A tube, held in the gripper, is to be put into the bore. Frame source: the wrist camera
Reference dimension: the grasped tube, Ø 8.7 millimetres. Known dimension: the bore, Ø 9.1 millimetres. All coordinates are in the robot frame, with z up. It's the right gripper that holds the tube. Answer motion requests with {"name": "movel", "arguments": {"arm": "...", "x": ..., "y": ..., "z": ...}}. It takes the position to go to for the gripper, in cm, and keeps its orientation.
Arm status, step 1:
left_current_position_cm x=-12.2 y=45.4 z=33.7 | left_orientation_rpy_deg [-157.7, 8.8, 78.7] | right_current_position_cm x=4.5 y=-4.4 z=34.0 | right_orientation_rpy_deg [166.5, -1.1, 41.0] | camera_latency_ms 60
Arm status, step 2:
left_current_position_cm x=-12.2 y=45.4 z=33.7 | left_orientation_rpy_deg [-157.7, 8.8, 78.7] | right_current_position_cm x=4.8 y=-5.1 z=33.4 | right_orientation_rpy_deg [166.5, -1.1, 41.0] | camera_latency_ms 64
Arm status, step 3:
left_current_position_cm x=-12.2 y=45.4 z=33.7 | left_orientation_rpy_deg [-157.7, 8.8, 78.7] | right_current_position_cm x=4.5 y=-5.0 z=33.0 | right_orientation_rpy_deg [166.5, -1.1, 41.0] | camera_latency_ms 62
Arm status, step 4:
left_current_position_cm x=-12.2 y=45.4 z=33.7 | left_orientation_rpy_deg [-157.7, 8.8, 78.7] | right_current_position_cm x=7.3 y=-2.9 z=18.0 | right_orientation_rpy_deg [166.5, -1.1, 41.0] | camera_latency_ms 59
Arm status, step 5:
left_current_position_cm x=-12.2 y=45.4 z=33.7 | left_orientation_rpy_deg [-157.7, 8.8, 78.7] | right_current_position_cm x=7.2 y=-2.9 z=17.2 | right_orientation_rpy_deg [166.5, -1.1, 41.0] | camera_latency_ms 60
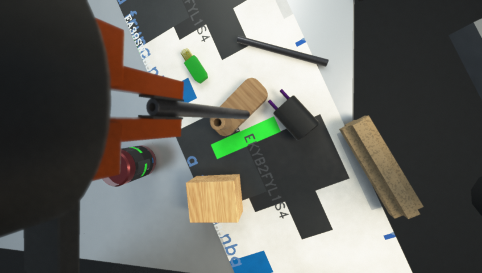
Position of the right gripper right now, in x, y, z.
x=7.2 y=-2.9 z=17.2
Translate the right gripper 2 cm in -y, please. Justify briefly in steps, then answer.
Now at x=7.2 y=-2.9 z=17.2
Move by x=0.0 y=-2.0 z=0.0
x: 7.2 + 0.0 = 7.2
y: -2.9 - 2.0 = -4.9
z: 17.2 + 0.0 = 17.2
Answer: {"name": "movel", "arguments": {"arm": "right", "x": 7.2, "y": -4.9, "z": 17.2}}
